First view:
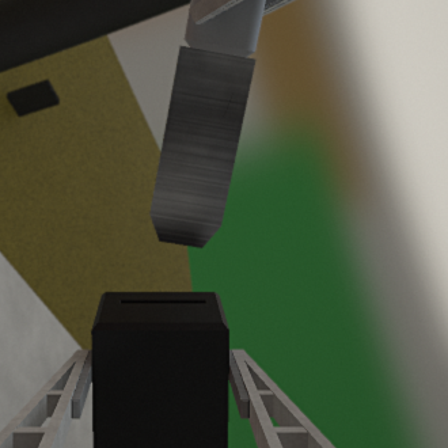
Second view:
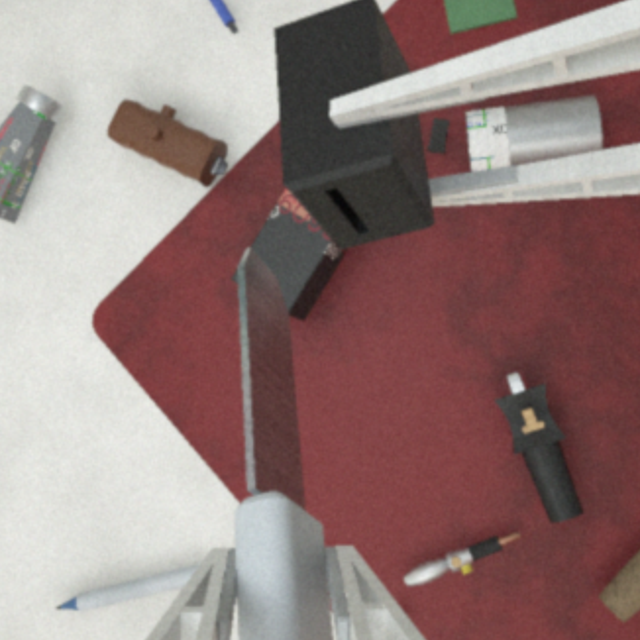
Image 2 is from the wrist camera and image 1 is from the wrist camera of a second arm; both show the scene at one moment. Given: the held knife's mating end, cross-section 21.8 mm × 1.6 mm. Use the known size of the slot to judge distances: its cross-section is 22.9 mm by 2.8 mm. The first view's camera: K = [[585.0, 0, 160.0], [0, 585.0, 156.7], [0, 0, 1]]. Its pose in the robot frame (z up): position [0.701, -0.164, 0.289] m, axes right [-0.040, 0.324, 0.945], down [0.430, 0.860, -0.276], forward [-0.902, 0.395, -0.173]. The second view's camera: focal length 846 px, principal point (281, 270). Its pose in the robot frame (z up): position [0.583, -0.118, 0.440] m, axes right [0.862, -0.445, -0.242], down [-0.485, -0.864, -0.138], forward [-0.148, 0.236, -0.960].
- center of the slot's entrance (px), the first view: (162, 301)
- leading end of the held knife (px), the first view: (180, 244)
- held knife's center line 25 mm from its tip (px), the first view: (196, 165)
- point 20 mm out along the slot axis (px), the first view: (162, 229)
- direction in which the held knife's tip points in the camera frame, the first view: [-0.17, 0.96, 0.21]
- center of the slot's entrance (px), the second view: (348, 213)
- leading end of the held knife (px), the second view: (262, 263)
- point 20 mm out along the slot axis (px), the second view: (356, 291)
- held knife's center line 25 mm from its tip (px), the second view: (268, 356)
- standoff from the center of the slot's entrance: 0.0105 m
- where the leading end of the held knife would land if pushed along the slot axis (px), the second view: (260, 223)
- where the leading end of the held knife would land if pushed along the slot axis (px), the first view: (180, 278)
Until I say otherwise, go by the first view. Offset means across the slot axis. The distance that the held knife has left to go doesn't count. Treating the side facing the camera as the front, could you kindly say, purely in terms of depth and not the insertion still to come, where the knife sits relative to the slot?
Behind it
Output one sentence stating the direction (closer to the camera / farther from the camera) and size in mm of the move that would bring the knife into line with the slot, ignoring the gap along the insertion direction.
Move it 19.9 mm closer to the camera.
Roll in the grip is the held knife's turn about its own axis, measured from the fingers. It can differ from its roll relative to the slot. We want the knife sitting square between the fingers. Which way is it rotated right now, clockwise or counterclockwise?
Right now it's rotated counterclockwise, by 26°.
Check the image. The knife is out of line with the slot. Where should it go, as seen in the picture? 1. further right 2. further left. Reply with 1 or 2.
2
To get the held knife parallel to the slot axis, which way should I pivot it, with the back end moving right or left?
left
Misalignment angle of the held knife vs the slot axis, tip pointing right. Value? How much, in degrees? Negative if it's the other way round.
-10
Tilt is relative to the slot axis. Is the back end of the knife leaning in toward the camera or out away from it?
toward
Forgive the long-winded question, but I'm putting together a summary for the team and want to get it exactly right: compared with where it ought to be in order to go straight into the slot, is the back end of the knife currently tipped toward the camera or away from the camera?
Toward
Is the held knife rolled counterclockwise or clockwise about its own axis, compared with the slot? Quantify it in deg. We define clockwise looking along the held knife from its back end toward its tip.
2 degrees counterclockwise
